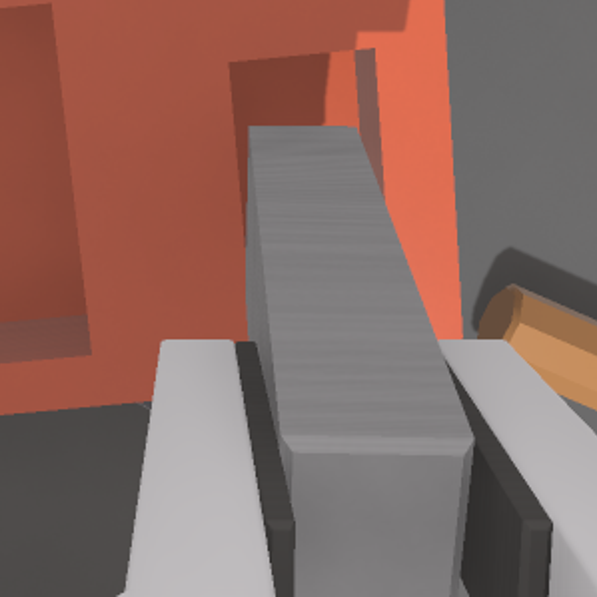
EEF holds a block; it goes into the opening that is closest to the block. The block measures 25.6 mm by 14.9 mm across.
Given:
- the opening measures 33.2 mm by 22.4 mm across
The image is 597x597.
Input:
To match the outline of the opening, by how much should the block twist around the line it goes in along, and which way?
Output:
Anticlockwise, 6°.
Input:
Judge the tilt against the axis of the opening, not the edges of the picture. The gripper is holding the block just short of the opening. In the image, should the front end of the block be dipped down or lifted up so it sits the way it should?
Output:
down
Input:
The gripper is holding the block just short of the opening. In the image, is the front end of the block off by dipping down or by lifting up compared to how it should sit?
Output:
up
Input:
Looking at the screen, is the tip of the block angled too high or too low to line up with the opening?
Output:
Too high
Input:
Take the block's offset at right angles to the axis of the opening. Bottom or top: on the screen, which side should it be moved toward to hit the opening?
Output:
top
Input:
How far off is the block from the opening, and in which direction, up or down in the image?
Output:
4 mm down
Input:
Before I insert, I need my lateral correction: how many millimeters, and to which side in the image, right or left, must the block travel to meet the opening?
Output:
3 mm, right
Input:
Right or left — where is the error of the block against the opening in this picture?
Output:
Left
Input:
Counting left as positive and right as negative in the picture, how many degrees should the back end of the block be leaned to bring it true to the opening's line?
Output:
-2°
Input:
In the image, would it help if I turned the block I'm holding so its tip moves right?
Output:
No
